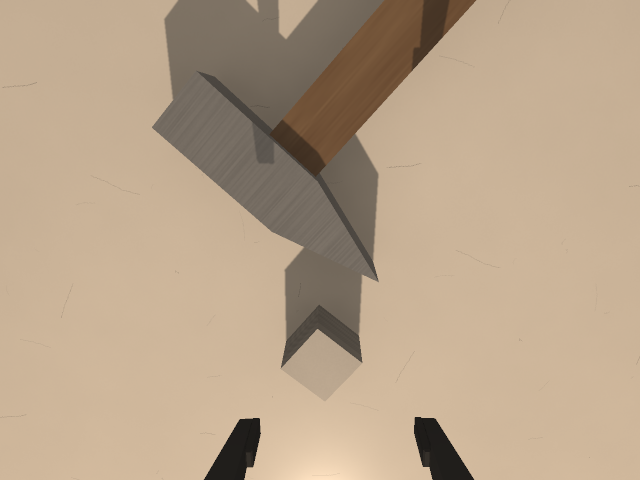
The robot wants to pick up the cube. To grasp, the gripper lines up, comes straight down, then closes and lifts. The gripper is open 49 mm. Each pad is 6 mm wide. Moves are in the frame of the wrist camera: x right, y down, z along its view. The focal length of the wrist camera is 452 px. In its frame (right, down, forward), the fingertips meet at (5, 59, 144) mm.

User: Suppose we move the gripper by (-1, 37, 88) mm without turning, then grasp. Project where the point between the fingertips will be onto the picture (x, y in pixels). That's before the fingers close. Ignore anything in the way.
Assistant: (327, 426)

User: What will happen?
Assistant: The fingers miss it, and close on air.

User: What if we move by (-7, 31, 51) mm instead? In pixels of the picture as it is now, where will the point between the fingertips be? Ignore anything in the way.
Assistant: (315, 449)

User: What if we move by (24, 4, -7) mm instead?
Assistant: (417, 446)

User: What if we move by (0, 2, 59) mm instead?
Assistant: (331, 375)
